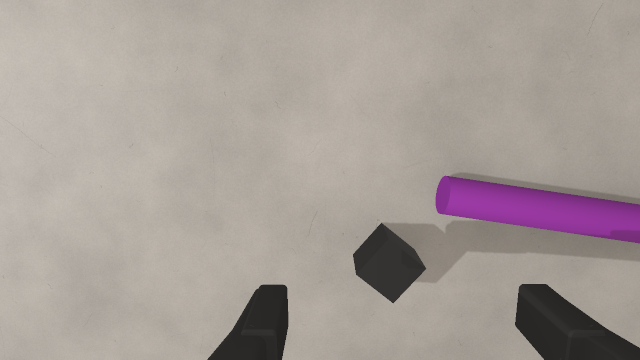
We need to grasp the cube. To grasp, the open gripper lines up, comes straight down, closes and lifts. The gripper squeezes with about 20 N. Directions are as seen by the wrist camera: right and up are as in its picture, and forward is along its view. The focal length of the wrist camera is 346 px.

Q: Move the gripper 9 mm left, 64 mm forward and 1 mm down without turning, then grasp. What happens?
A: It's held firmly, and lifts cleanly.

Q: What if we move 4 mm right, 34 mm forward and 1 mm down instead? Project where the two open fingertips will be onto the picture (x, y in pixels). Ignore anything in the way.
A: (304, 278) and (478, 277)

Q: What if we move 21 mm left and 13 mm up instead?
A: (222, 265) and (449, 264)
